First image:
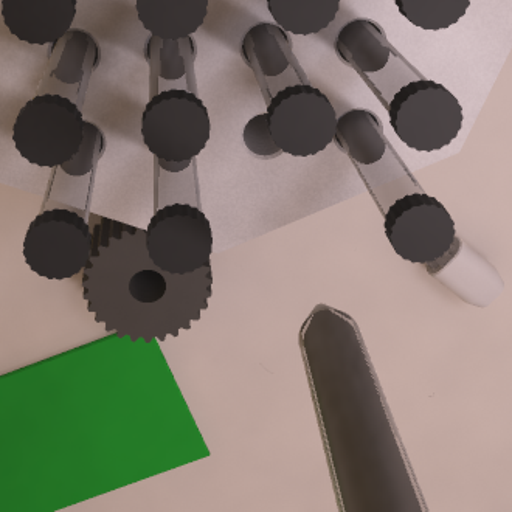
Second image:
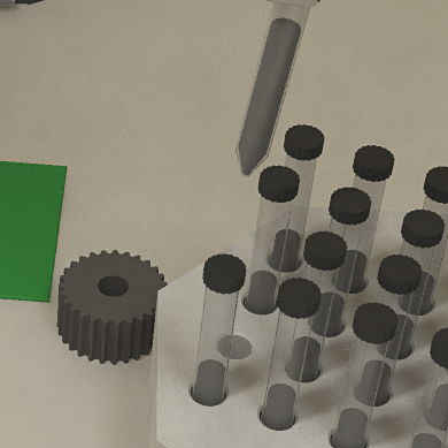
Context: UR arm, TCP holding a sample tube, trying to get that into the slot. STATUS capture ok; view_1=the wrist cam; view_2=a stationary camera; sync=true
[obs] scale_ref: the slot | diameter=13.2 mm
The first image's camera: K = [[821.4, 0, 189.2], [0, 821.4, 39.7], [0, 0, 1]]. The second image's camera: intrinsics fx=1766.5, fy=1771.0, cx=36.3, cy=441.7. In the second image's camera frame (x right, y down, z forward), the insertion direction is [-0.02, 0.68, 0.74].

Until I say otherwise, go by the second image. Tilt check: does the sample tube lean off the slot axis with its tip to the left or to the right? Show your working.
Tip at (245, 174)
50 mm back along its center line: (278, 53)
If it were straight, that would be at (262, 52)
The difference has a component of 16.5 px to the right
At about 3.12 px/mm, that's 16.5 / 3.12 = 5.3 mm
Its rear end leans asin(5.3 / 50) = 6° that way, so its tip points to the left
Answer: Left
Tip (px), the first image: (320, 310)
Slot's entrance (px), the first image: (265, 135)
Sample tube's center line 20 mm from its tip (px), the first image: (338, 366)
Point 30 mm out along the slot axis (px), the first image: (281, 180)
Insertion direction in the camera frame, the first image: [-0.04, -0.27, 0.96]
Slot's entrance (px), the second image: (235, 345)
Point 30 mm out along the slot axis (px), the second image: (243, 286)
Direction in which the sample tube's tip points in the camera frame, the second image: [-0.13, 0.67, 0.73]
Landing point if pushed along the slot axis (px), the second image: (222, 342)
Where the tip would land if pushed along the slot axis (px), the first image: (267, 151)
